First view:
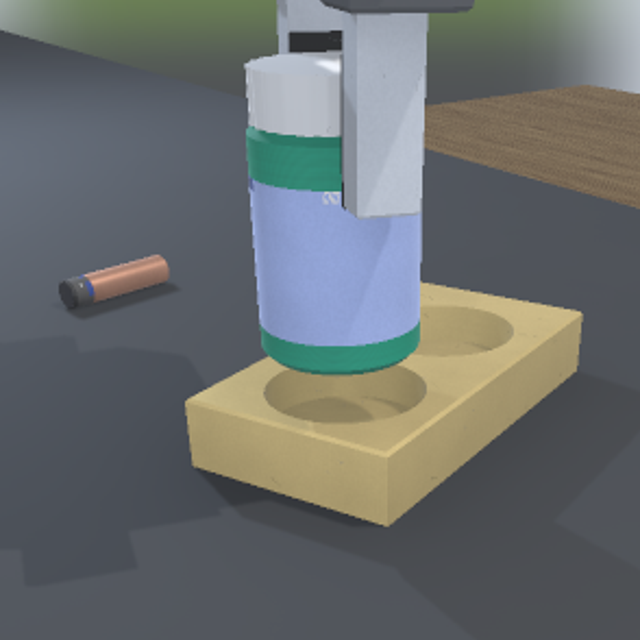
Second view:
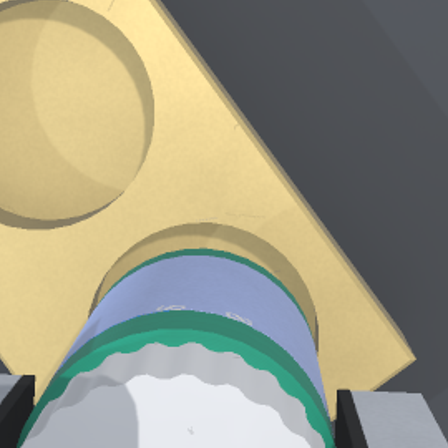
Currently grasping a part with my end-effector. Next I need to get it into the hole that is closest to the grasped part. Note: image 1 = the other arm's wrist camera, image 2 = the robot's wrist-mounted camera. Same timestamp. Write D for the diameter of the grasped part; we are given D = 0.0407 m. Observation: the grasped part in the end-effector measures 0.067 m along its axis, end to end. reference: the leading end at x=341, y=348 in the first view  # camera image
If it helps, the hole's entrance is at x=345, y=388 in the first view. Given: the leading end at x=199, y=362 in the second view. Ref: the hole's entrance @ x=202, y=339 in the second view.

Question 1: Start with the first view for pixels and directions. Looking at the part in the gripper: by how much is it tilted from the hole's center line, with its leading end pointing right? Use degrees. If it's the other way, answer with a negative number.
0.0
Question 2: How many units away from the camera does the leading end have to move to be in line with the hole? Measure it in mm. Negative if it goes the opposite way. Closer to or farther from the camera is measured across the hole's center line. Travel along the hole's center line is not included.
+0.3
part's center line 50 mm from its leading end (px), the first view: x=334, y=143
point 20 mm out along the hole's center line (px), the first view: x=343, y=315
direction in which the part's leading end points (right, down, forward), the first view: [0.01, 0.83, 0.55]
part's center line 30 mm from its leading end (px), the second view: x=187, y=426
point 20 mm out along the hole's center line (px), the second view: x=196, y=373
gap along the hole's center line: 11.5 mm
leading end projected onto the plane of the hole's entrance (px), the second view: x=202, y=343
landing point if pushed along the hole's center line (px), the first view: x=342, y=389
